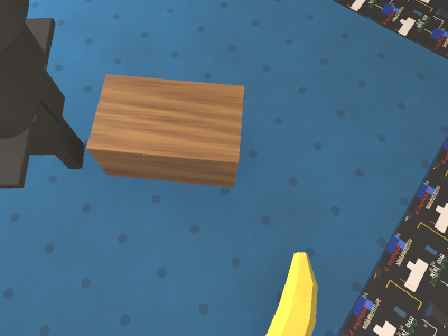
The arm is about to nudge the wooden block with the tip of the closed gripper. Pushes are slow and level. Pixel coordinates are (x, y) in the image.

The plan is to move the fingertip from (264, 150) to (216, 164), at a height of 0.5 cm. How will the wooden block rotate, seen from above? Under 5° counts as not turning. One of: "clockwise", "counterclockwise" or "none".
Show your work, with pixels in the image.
In the image, it goes mostly left.
The center of mass is at (172, 132). Projected to the push's height, it's at (174, 144).
The push's line passes below the center of mass.
Pushing left, below the center of mass, turns it clockwise.
Answer: clockwise
